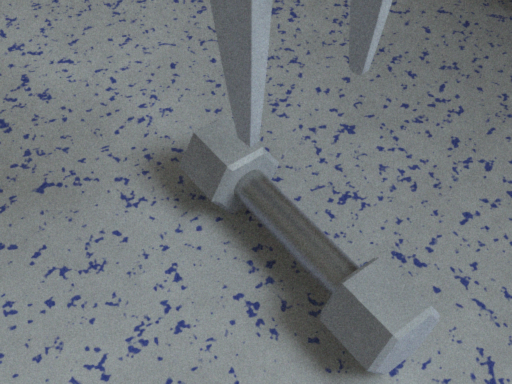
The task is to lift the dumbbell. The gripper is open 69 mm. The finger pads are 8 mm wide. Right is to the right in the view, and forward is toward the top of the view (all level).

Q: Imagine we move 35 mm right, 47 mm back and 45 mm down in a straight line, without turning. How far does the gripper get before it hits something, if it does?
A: All the way
